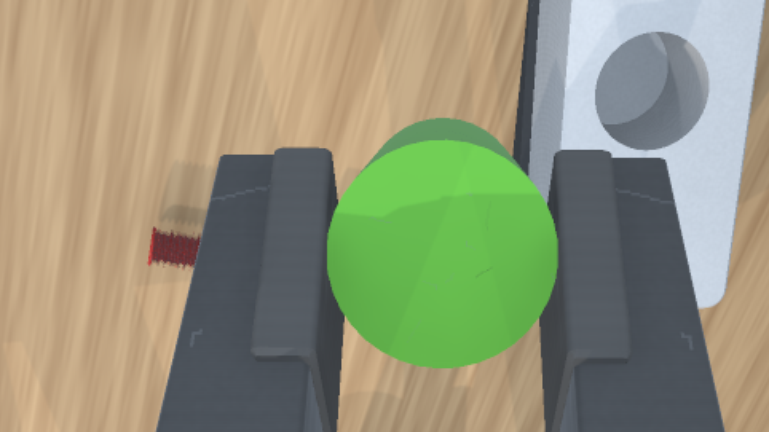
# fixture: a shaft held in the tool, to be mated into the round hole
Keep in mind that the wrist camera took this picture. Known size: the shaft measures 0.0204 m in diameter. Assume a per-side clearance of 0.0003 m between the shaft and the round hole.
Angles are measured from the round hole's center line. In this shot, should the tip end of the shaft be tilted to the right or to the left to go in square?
It should be tilted to the left.
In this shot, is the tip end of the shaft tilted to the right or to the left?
It's tilted to the right.
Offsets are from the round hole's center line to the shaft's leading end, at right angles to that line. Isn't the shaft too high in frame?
No
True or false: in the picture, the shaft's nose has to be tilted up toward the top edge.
True
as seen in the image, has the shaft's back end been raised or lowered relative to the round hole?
it's been raised.
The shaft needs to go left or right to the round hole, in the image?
Right
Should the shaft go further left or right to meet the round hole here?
right
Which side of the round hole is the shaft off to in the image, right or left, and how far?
Left, 44.9 mm
